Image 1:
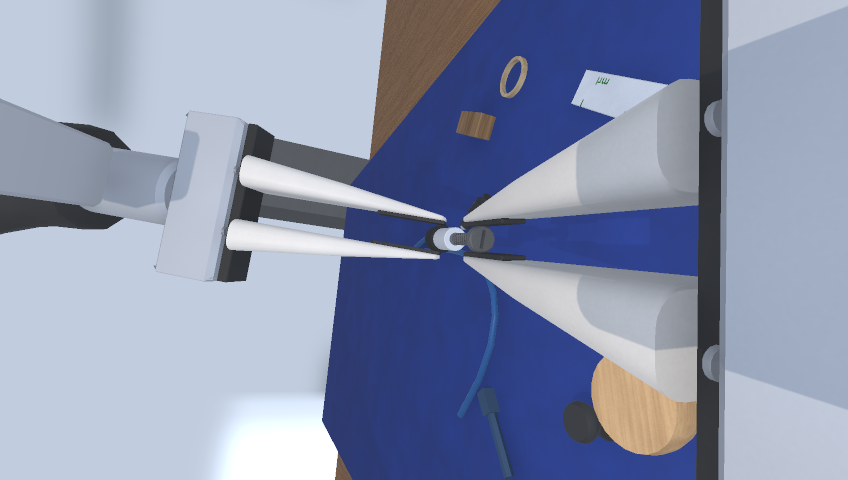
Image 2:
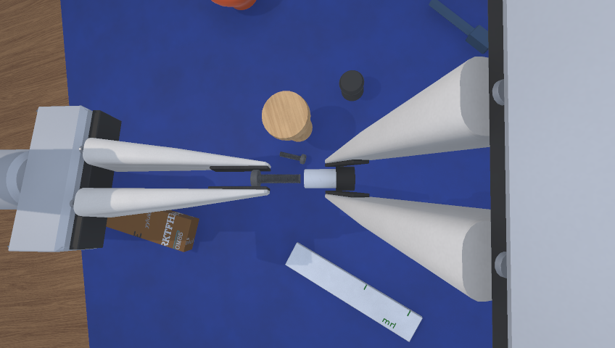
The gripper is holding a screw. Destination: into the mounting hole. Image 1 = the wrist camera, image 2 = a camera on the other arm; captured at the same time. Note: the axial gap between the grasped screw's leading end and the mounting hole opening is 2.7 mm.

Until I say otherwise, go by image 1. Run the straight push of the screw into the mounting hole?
Yes. It's lined up and straight, so guide it straight in.
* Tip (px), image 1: [457, 239]
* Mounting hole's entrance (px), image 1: [455, 239]
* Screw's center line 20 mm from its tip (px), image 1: [473, 239]
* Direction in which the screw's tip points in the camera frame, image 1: [-0.26, -0.01, 0.96]
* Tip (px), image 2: [300, 178]
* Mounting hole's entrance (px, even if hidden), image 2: [304, 178]
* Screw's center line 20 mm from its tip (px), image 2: [268, 178]
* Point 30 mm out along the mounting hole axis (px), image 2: [257, 178]
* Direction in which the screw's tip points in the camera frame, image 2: [1.00, 0.00, -0.08]
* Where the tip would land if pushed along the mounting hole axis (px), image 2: [304, 178]
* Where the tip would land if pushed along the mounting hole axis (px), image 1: [455, 239]

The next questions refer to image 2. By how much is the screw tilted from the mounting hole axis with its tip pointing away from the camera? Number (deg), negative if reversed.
0

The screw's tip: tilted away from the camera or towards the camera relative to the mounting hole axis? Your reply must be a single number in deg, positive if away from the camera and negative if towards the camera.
0
